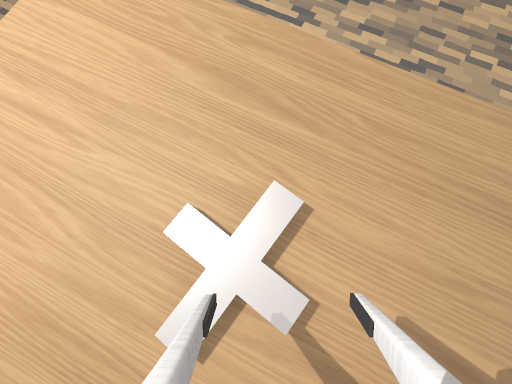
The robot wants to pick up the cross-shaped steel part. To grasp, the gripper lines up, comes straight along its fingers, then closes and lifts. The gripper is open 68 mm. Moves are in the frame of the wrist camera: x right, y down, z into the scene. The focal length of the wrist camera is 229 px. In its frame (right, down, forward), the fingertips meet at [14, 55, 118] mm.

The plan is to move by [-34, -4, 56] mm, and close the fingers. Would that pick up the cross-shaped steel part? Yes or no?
Yes
